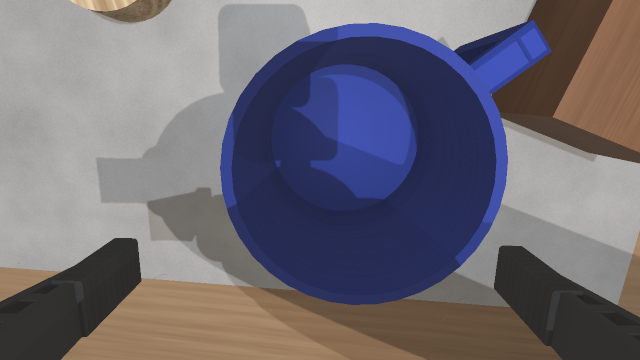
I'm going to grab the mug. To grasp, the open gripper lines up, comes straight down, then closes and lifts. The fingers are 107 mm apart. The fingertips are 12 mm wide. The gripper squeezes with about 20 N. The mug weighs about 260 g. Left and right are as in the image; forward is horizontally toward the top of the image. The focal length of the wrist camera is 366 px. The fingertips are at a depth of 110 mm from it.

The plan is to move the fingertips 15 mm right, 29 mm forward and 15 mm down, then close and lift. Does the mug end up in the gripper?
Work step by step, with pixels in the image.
Open fingertips: (199, 156) and (530, 162)
Their height above the table: 89 mm
Way in: clear.
The fingers overlap it by 7 mm from their tips.
Width at the pads: 87 mm
Once gripped, the pads press on it head-on.
Weight: about 260 g
Center of mass: (360, 142), 13 mm horizontally from the middle of where it's gripped
The pads can hold that.
Answer: Yes

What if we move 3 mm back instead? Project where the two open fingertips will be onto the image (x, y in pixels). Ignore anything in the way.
(141, 269) and (494, 276)

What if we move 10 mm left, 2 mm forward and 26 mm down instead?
(145, 225) and (435, 231)

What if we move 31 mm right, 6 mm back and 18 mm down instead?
(255, 253) and (558, 259)

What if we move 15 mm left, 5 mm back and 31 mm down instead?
(142, 237) and (419, 243)
